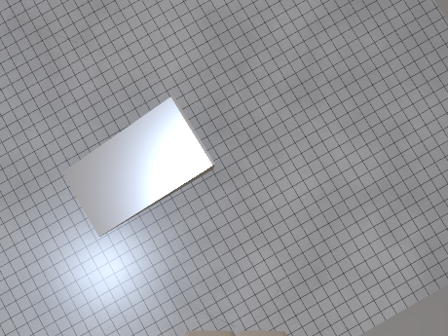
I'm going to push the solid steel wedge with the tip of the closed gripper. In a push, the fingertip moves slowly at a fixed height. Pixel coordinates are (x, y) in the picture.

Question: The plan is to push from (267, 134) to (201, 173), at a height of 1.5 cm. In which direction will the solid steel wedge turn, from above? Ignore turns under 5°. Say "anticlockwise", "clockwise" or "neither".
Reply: clockwise
